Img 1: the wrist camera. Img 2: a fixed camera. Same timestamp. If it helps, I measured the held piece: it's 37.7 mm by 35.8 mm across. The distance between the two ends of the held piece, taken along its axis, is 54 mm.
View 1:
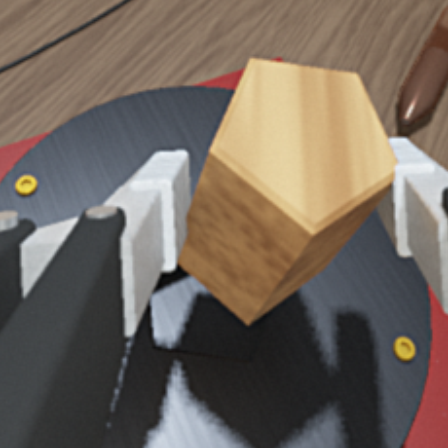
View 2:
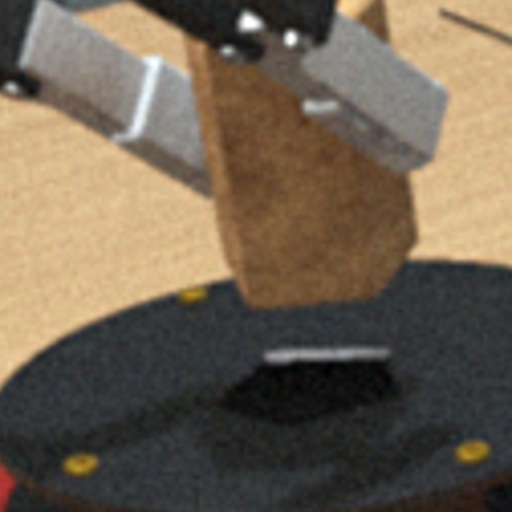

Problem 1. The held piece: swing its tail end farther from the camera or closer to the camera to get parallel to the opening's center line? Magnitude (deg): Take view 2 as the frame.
6° farther
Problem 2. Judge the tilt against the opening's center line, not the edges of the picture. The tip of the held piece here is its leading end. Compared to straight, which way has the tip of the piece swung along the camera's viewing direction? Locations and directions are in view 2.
Away from the camera
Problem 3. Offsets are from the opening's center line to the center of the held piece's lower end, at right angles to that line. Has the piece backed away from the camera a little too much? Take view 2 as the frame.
No
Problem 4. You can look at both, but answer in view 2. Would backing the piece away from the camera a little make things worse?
No
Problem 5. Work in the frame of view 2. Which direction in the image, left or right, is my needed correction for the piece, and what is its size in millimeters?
Left, 5.0 mm
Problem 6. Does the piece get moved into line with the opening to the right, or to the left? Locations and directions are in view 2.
left
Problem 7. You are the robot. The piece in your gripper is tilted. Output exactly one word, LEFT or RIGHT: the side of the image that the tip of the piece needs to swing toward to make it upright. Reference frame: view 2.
LEFT
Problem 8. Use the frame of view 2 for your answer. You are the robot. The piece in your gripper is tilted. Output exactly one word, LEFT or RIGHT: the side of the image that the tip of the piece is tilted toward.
RIGHT
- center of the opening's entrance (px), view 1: [212, 287]
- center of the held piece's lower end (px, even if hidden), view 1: [248, 240]
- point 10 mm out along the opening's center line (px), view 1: [217, 270]
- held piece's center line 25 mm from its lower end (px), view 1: [273, 196]
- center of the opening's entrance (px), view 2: [309, 384]
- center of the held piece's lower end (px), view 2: [320, 269]
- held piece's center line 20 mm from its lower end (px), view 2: [304, 173]
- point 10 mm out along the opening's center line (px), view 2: [303, 336]
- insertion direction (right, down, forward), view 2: [0.05, 0.90, 0.43]
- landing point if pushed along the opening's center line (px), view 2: [336, 387]
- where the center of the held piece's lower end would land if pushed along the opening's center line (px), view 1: [233, 284]
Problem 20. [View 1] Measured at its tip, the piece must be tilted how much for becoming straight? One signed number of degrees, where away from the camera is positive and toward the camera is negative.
-4°
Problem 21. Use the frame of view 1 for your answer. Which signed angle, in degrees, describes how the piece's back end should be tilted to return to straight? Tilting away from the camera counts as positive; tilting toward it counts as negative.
+4°
